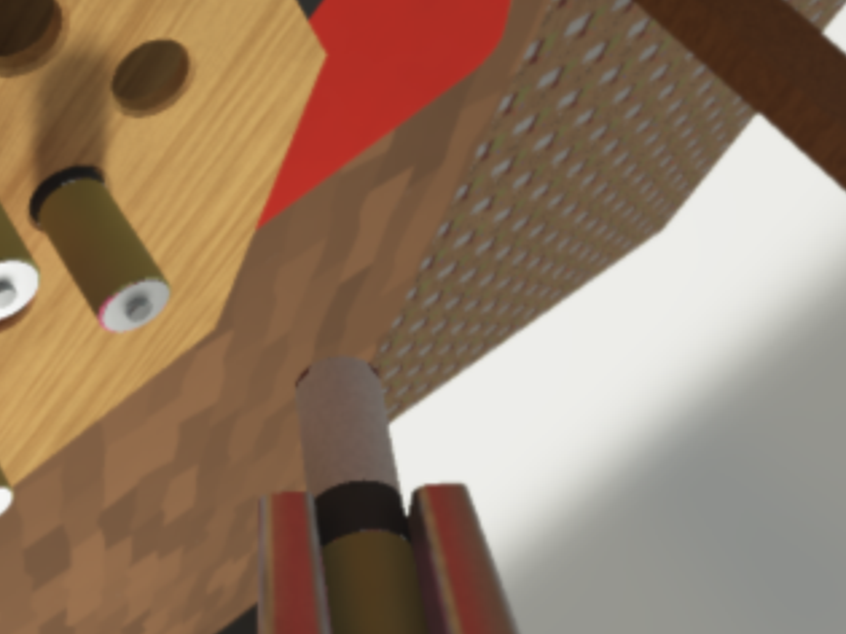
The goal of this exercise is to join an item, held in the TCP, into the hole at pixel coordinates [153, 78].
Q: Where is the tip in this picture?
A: (337, 383)
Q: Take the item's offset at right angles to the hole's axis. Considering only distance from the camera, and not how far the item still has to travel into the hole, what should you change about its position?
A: Move it closer to the camera
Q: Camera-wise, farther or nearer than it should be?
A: Farther
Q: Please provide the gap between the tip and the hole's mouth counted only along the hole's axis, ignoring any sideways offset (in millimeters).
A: 45.0 mm
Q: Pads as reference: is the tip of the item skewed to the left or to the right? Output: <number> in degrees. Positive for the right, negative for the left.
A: 0.0
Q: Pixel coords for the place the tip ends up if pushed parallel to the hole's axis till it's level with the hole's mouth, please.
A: (166, 143)
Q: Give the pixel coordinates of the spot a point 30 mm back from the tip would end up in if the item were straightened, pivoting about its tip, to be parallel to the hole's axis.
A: (482, 587)
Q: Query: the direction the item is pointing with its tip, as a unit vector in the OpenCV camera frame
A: [-0.10, -0.73, 0.68]
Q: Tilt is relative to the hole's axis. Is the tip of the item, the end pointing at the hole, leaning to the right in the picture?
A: Yes
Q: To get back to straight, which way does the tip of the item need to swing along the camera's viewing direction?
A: Toward the camera
